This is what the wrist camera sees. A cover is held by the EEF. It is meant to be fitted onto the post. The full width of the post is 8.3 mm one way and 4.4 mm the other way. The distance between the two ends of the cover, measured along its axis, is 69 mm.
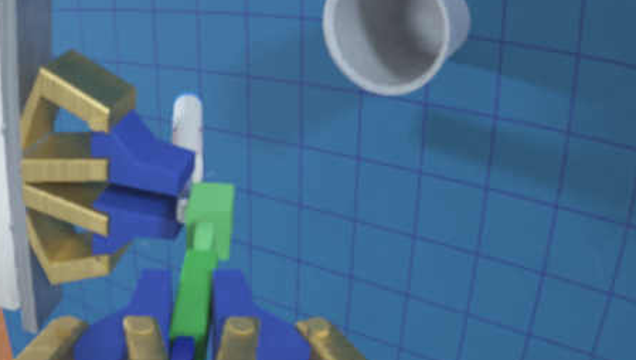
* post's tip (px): (184, 213)
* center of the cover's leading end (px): (213, 206)
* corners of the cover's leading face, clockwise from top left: (192, 181), (234, 183), (232, 230), (192, 227)
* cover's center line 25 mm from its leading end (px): (203, 259)
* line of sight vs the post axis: 30 degrees
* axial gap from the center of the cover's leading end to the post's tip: 1.2 mm
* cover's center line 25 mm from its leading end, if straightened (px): (215, 255)
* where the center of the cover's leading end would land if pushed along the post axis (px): (212, 203)

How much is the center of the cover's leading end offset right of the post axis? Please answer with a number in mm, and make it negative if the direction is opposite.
8.0

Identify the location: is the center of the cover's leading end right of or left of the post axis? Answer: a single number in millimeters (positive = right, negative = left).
8.0

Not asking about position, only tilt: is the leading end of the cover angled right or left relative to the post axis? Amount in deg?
7 degrees right

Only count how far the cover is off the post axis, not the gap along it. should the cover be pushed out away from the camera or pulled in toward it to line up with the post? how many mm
pushed out away from the camera, 3.1 mm

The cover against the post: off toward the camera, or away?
toward the camera

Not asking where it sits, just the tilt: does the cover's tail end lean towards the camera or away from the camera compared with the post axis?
away

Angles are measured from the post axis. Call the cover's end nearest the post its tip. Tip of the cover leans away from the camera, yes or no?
No

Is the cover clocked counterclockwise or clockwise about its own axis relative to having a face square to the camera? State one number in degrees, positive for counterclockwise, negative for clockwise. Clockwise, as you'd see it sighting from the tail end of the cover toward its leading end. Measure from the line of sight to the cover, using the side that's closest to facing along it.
8

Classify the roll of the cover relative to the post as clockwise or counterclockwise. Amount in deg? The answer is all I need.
2 degrees counterclockwise
